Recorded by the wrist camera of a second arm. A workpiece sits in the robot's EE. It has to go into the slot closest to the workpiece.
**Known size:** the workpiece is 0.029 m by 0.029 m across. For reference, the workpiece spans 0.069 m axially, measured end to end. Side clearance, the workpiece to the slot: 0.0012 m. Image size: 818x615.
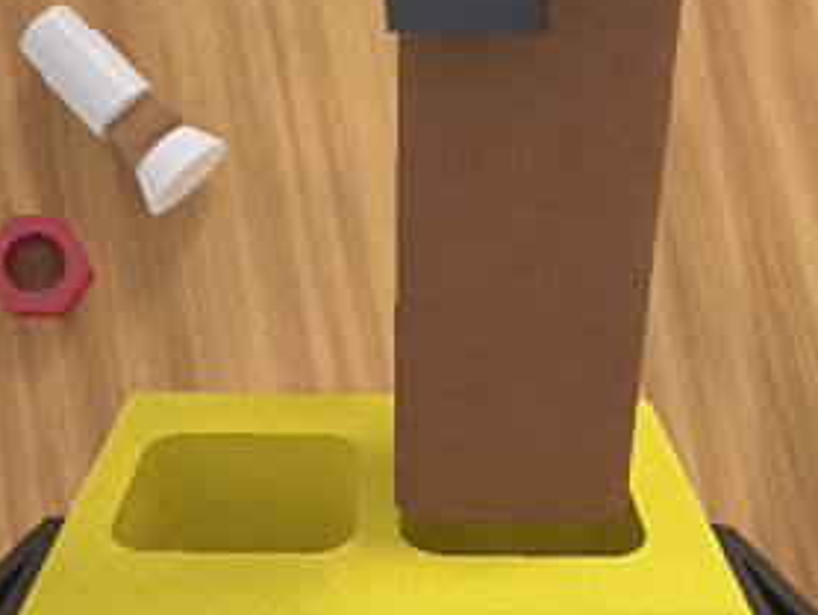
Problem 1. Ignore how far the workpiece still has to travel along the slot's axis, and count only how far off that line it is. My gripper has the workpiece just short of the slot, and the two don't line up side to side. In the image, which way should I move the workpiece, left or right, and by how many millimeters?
Right, 1.8 mm
